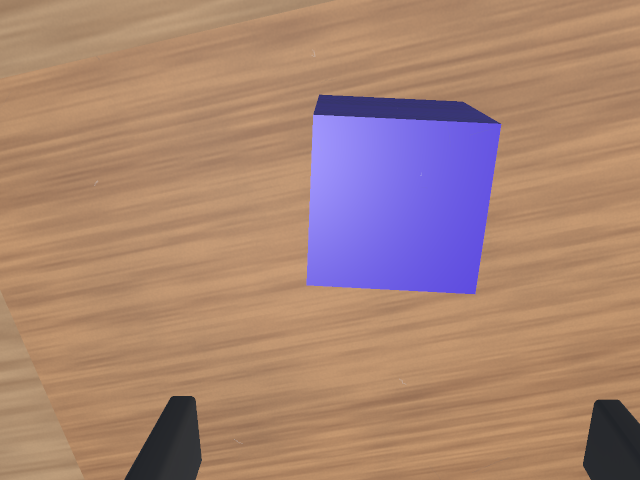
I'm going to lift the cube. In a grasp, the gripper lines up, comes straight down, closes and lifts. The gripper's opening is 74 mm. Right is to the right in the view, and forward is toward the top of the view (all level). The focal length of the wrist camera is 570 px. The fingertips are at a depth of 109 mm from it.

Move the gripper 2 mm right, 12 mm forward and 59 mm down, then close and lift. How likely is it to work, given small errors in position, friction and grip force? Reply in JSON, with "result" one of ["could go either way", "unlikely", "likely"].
{"result": "likely"}

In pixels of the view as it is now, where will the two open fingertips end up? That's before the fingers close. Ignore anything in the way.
(251, 256) and (517, 256)
